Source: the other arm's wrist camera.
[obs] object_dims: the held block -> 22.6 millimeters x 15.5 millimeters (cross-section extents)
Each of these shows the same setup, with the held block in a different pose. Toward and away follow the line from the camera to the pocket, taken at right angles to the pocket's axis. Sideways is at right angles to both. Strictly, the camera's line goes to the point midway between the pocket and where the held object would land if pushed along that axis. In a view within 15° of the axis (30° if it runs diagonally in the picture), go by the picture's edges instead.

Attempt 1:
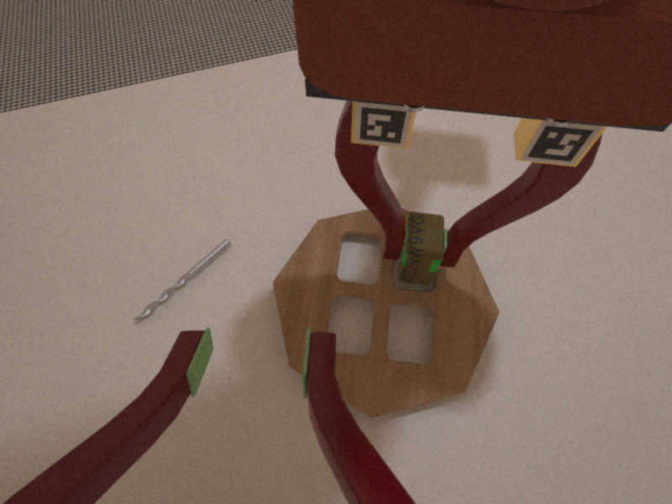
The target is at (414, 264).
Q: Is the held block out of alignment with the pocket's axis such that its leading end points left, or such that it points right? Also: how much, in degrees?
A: 0°
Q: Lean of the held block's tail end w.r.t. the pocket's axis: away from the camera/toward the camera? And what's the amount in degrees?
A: 0°
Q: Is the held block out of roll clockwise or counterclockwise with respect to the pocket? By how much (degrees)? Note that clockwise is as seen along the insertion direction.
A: 0°
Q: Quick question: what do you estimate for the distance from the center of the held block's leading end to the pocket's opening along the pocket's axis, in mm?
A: 1.1 mm

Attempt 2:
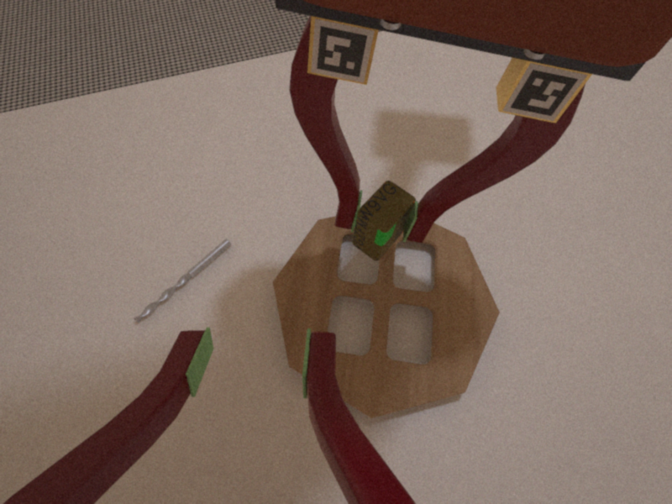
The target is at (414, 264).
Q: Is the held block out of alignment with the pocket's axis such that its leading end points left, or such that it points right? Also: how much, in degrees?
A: Left, 3°
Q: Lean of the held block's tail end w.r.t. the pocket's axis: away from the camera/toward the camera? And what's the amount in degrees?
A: 0°
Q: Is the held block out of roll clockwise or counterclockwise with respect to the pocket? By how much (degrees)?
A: Clockwise, 31°
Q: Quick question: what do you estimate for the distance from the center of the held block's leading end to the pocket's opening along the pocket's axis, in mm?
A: 12.1 mm

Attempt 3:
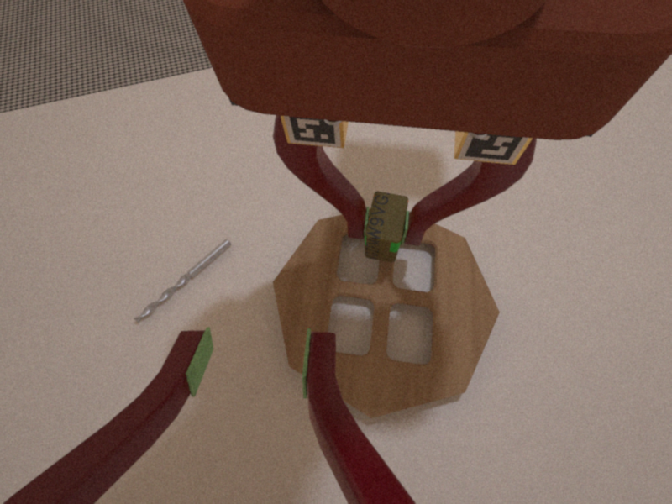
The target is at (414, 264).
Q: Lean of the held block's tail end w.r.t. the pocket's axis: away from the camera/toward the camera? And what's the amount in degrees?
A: Toward, 9°
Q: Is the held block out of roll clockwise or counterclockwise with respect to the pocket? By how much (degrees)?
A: Clockwise, 5°
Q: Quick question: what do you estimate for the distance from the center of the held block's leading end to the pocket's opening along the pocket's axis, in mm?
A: 4.1 mm

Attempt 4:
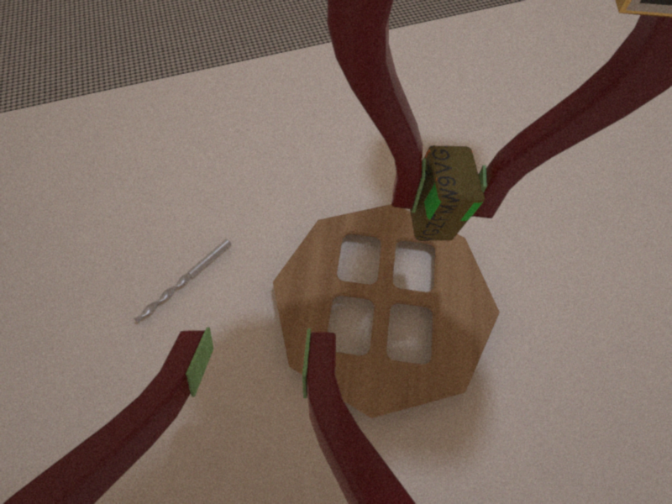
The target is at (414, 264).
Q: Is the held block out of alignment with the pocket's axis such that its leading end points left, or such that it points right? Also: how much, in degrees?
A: Left, 7°
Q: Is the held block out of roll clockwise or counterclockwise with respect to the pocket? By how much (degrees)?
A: Counterclockwise, 12°
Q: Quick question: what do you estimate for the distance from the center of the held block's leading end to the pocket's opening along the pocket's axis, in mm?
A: 46.1 mm

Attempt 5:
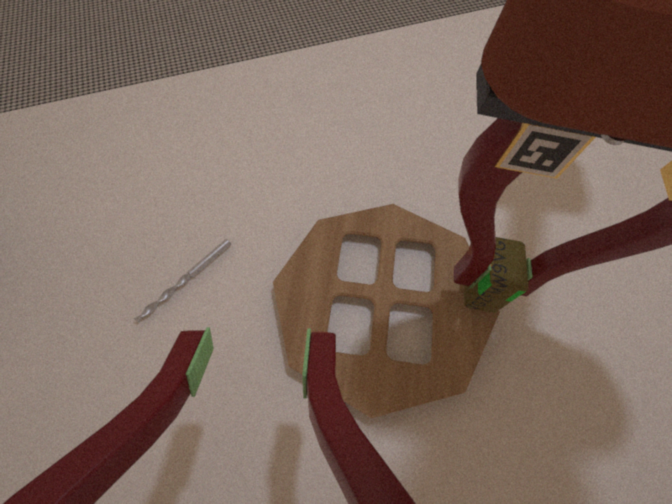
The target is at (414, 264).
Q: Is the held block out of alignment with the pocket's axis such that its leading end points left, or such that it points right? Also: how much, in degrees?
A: Left, 6°
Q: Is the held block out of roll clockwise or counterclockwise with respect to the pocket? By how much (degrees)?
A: 0°
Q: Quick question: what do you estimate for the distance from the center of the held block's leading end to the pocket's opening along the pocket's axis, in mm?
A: 4.9 mm

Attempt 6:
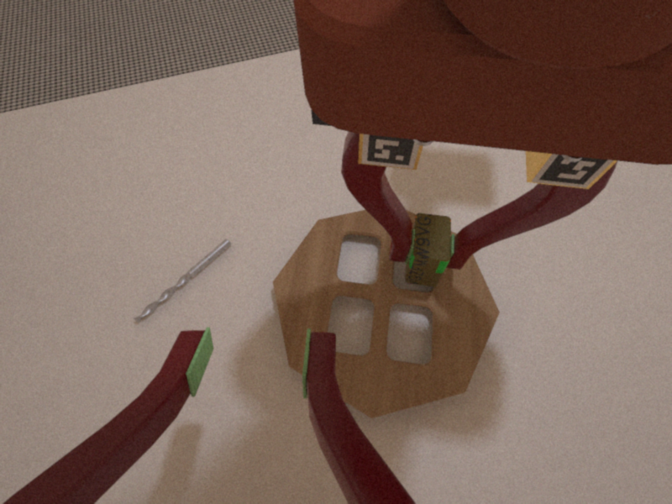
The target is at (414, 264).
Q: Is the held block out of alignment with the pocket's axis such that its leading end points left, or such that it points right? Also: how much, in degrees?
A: Right, 1°
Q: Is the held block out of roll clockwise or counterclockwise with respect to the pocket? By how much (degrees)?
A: 0°
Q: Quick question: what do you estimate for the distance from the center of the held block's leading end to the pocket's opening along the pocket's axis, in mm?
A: 0.8 mm

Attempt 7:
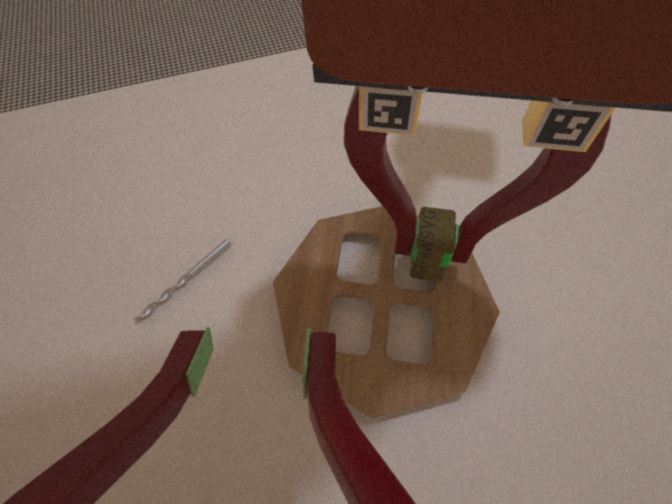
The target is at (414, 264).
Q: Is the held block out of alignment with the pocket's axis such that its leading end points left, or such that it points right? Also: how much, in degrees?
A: Right, 3°
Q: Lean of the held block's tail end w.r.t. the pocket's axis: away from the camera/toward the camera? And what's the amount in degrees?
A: Away, 1°
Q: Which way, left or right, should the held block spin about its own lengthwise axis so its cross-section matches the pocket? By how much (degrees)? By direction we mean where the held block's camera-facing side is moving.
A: Right, 2°
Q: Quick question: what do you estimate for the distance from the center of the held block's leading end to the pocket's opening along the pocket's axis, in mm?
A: 2.4 mm

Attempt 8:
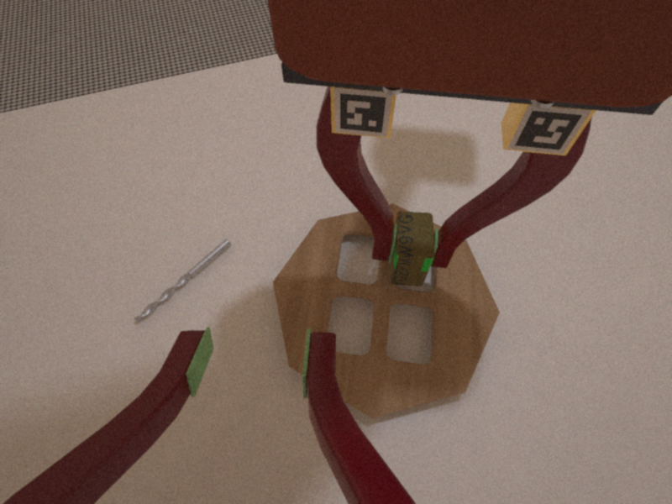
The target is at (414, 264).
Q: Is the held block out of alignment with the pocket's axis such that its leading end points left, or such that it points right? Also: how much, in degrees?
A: Right, 1°
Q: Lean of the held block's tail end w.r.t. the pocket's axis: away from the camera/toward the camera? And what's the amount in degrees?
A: Away, 2°
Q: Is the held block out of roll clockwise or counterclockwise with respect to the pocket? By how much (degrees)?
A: Counterclockwise, 4°
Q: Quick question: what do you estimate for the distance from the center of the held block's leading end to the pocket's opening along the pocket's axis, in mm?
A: 5.1 mm
